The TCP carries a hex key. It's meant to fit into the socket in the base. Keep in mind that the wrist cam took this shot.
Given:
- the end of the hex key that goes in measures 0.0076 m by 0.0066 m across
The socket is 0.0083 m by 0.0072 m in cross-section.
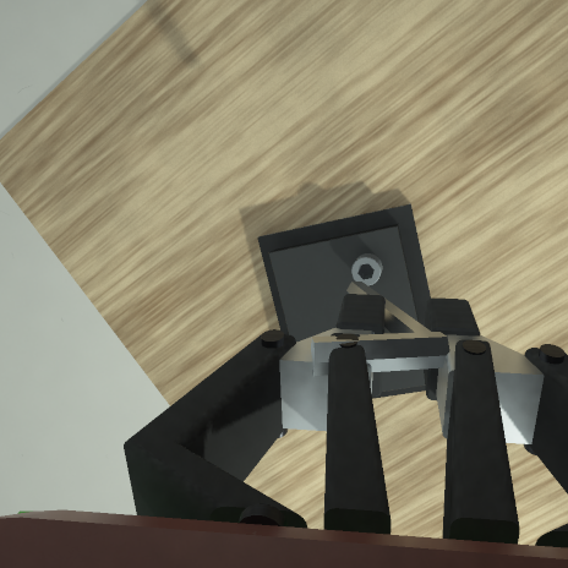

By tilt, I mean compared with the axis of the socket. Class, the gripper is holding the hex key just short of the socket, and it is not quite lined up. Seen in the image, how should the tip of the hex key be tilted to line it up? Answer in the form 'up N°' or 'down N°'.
up 4.0°

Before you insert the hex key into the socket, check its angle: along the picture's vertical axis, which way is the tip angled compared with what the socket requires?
Down

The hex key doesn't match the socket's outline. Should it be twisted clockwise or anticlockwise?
anticlockwise

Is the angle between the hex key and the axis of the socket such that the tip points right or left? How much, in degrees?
left, 20.9 degrees

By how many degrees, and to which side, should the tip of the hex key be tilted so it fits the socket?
20.9° to the right

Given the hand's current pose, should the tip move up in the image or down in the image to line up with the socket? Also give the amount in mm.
down, 2.7 mm

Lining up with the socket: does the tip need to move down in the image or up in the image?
down

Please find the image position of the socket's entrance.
(365, 271)

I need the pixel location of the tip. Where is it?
(356, 290)

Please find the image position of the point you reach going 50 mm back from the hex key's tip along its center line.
(398, 326)

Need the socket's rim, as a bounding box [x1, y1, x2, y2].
[357, 263, 374, 279]

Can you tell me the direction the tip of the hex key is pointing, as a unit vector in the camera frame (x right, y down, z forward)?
[-0.24, -0.05, 0.97]

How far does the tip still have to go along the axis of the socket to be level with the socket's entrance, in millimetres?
Hard to tell when looking along the axis: roughly 39 to 60 mm. A look from the side would settle it.

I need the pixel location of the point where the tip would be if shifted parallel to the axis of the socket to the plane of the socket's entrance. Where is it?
(369, 266)

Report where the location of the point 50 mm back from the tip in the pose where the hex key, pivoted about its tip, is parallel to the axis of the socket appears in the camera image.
(327, 341)
